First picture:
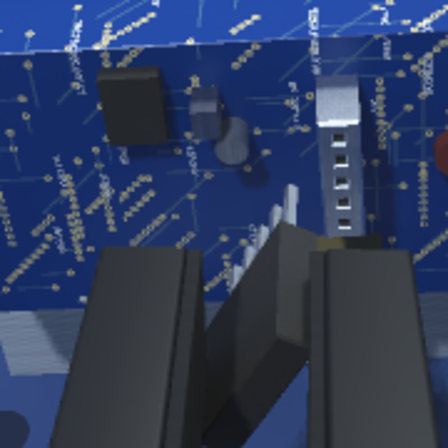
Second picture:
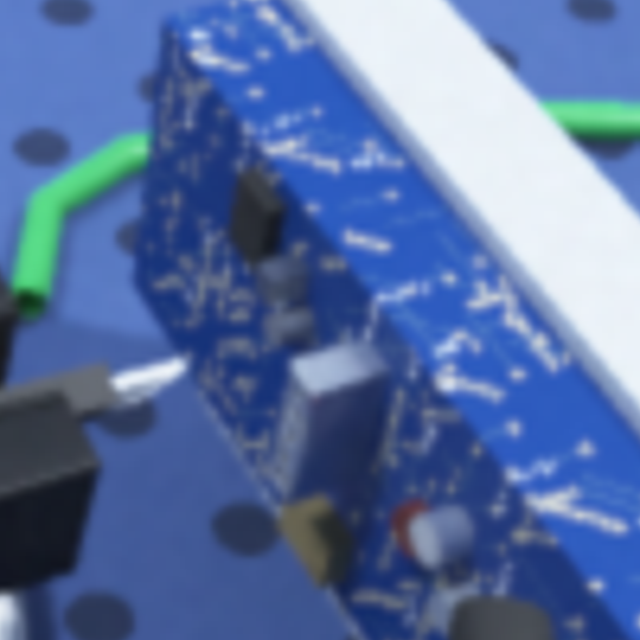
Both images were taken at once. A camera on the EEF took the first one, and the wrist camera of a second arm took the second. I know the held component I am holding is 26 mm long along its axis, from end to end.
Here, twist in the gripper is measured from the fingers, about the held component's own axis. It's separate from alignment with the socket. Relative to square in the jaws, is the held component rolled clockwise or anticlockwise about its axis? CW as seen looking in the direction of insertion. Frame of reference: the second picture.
Clockwise
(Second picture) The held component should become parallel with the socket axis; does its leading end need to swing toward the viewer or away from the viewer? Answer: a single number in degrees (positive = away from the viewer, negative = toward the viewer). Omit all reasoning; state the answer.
-1
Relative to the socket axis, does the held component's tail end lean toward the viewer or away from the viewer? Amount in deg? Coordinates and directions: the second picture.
1° toward
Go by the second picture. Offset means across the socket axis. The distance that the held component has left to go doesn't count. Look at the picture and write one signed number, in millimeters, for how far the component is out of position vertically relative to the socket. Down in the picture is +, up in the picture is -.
-9.9 mm
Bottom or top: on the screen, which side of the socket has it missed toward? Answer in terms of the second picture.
top
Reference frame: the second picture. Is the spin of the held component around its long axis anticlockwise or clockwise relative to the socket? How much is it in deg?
31° clockwise
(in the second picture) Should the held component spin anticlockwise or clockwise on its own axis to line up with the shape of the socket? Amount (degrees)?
31° anticlockwise
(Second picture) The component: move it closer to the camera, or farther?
Closer
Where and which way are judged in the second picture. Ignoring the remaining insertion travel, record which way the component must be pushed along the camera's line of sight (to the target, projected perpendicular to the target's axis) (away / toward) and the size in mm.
Toward, 2.2 mm
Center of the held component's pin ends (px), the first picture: [263, 229]
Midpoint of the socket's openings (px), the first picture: [342, 182]
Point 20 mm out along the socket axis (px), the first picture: [346, 299]
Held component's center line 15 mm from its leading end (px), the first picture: [258, 322]
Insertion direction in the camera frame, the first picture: [0.00, -0.63, 0.78]
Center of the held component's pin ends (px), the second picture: [158, 382]
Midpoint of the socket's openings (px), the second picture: [288, 435]
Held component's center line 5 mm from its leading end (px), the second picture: [118, 393]
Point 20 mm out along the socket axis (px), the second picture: [128, 485]
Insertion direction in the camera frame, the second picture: [0.91, -0.29, 0.30]
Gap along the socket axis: 1.23 cm
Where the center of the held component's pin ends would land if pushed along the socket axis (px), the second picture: [255, 353]
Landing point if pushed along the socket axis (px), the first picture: [265, 160]
